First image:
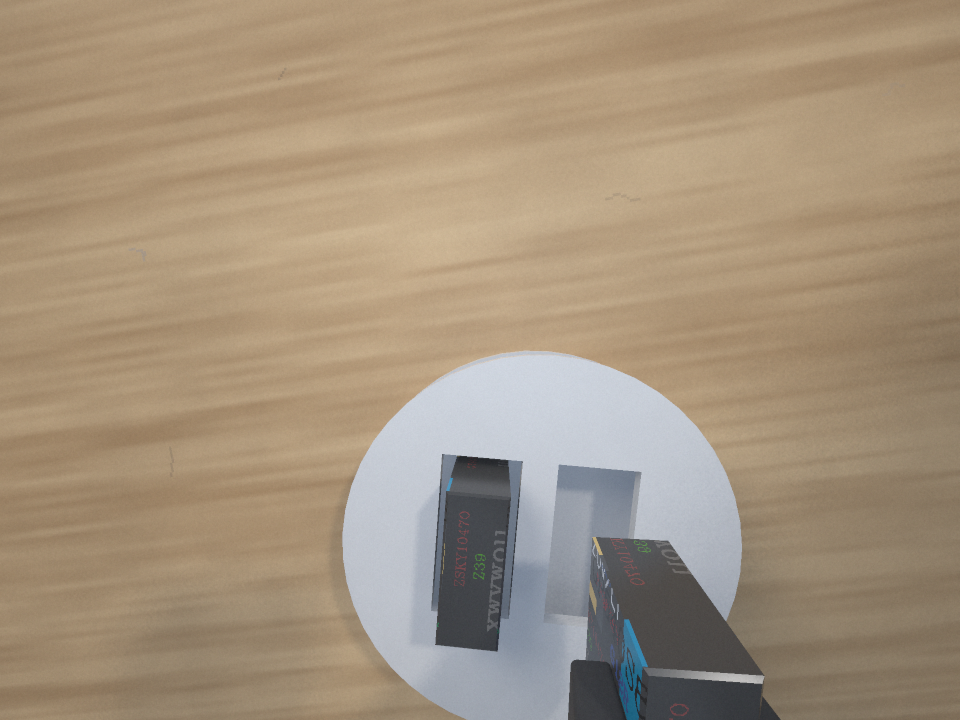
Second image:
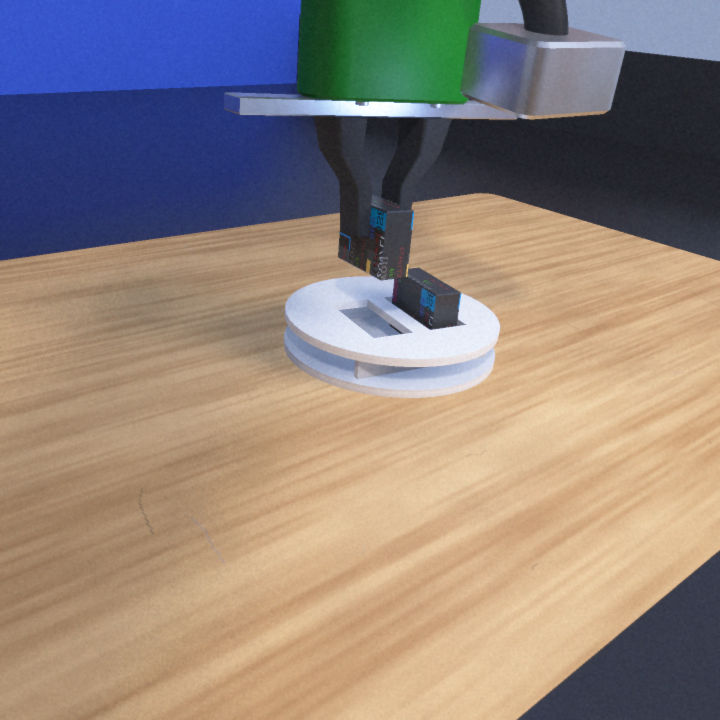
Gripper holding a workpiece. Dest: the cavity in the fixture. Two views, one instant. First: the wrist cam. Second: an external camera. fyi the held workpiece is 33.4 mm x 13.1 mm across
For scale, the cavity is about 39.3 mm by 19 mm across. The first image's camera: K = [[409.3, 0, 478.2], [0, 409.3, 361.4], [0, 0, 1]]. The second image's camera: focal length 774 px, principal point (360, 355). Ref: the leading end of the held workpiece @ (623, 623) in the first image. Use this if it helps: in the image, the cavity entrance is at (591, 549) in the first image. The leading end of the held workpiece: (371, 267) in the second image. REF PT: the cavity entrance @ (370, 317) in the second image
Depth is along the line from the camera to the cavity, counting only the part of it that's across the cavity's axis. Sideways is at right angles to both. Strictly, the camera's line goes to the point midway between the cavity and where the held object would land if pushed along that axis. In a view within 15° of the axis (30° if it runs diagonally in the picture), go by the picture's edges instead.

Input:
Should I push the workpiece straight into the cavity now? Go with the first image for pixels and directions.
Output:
No. Roll the workpiece 3 deg clockwise, as seen from its tail end. Then slide it straight in.
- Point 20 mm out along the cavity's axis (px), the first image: (615, 607)
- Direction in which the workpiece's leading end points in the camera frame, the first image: [0.06, -0.12, 0.99]
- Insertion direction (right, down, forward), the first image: [0.05, -0.09, 0.99]
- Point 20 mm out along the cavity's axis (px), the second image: (374, 273)
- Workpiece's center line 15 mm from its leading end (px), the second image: (374, 232)
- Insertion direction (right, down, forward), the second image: [-0.08, 0.90, 0.42]
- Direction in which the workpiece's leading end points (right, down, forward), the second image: [-0.08, 0.92, 0.39]
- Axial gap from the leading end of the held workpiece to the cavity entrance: 22.1 mm
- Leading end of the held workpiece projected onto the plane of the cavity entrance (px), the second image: (366, 316)
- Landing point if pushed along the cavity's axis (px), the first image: (594, 555)
